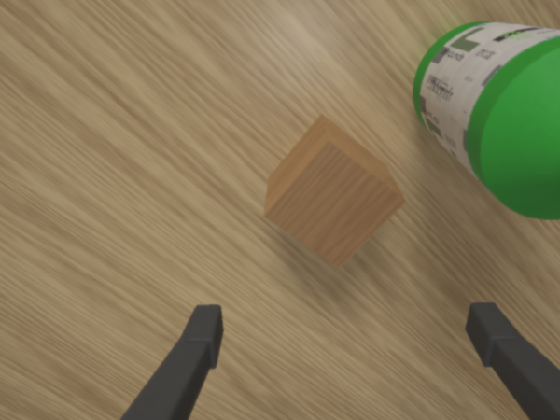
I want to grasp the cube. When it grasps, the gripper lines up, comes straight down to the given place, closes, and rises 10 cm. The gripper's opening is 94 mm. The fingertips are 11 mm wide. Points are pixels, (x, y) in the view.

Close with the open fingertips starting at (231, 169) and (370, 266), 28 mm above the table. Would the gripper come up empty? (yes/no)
no
